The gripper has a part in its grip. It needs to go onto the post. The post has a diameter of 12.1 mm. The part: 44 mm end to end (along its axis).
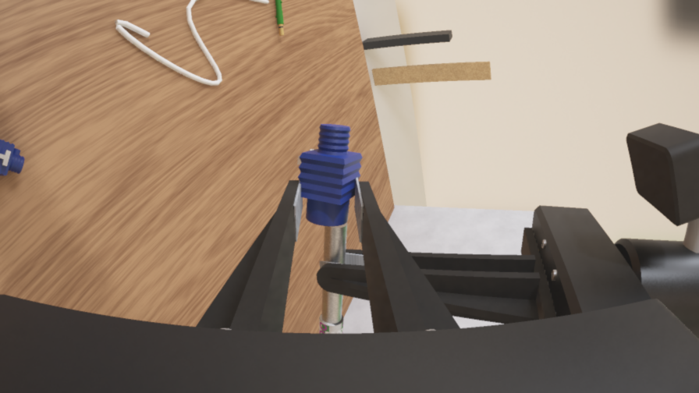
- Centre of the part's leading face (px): x=326, y=219
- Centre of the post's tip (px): x=336, y=223
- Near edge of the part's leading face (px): x=326, y=226
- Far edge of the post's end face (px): x=336, y=218
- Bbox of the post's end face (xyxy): [324, 218, 347, 227]
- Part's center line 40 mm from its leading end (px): x=334, y=134
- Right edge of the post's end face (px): x=347, y=223
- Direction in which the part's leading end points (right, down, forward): [-0.10, 0.96, 0.26]
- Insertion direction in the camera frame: [-0.06, 0.94, 0.33]
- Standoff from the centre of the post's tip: 10 mm
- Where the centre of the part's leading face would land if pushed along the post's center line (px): x=325, y=237
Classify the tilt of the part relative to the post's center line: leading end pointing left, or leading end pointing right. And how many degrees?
Left, 2°
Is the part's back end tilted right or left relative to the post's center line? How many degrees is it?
Right, 2°
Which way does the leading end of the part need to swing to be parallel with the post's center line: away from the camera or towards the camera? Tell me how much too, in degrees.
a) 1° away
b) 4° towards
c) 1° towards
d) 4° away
d
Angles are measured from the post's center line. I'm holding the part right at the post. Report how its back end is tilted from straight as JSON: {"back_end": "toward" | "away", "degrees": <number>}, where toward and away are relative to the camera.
{"back_end": "away", "degrees": 4}
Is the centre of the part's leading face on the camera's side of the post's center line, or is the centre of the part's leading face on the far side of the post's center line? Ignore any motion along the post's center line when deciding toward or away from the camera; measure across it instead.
Camera's side
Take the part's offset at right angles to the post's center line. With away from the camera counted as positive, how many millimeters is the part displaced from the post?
-18 mm
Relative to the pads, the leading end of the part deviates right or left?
Left
